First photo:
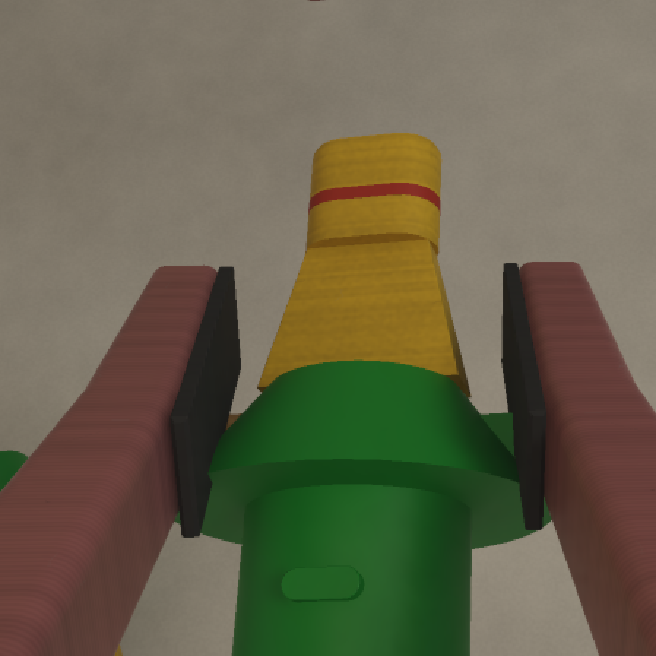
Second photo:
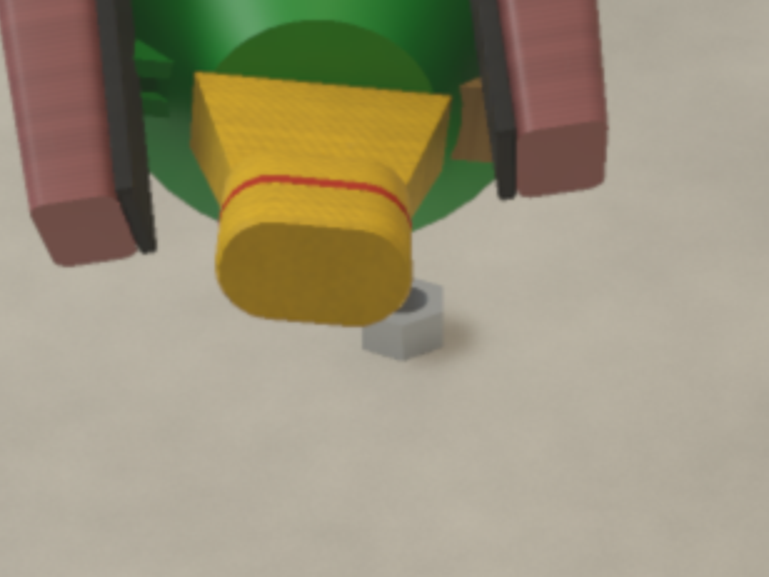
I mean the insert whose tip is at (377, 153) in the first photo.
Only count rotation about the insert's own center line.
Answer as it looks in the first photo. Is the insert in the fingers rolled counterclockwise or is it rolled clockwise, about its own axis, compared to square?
Counterclockwise
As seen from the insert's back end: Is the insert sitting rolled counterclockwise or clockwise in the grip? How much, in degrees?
Counterclockwise, 14 deg
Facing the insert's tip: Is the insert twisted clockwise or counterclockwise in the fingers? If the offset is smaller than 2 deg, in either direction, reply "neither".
Clockwise
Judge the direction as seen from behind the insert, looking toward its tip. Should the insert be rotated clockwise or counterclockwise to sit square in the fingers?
Clockwise
